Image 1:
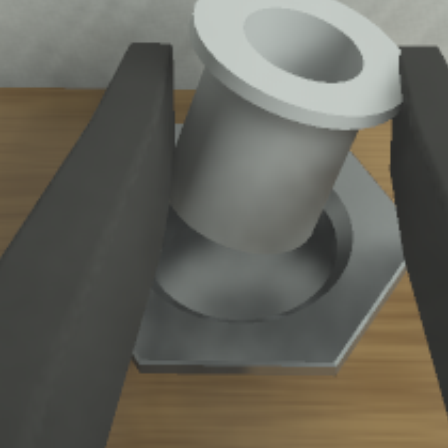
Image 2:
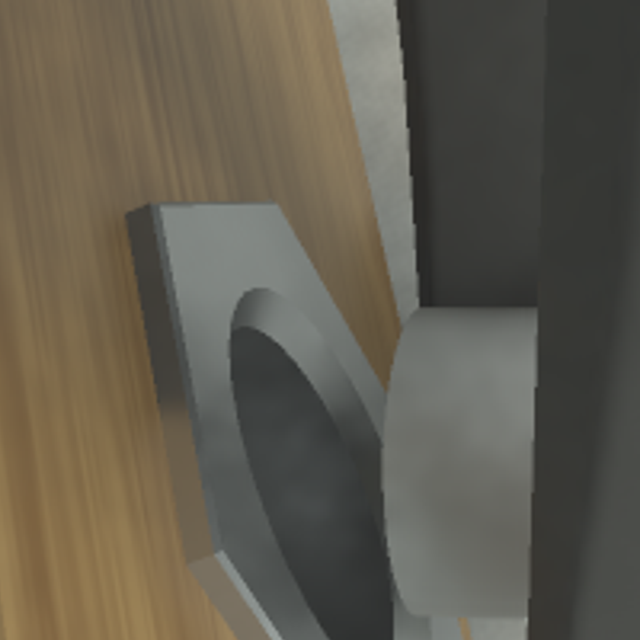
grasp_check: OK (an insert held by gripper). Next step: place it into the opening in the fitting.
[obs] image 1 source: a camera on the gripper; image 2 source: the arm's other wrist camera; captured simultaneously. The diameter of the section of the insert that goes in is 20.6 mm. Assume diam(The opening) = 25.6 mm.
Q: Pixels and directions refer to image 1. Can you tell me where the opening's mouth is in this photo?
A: (241,233)
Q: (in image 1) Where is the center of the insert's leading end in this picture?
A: (240,199)
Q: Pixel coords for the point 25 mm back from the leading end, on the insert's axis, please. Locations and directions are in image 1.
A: (303,44)
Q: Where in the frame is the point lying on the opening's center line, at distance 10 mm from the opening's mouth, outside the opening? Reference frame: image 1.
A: (240,183)
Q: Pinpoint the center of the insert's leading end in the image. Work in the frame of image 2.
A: (423,463)
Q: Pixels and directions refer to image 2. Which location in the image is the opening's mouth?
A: (337,494)
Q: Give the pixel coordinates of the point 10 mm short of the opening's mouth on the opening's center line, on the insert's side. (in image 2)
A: (471,443)
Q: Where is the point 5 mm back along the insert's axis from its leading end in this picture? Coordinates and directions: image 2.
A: (495,464)
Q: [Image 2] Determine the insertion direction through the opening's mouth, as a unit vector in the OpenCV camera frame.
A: [-0.91, 0.31, 0.28]
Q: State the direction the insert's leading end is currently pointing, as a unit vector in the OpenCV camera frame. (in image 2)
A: [-0.98, -0.04, 0.22]
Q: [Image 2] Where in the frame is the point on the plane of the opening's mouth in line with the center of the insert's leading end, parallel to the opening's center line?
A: (339,494)
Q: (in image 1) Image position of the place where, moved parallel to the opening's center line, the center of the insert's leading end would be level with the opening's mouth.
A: (240,231)
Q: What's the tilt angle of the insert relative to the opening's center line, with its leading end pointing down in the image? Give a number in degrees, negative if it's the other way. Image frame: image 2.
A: -21
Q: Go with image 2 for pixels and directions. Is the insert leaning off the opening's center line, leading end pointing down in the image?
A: no
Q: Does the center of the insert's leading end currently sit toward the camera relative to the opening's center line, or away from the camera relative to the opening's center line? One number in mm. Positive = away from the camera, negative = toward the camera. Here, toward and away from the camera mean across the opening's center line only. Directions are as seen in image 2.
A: 0
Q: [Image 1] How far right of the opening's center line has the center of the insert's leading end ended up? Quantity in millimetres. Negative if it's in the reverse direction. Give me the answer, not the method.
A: 0
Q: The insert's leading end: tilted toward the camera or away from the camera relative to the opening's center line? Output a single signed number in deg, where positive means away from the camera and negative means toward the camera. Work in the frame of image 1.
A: -10
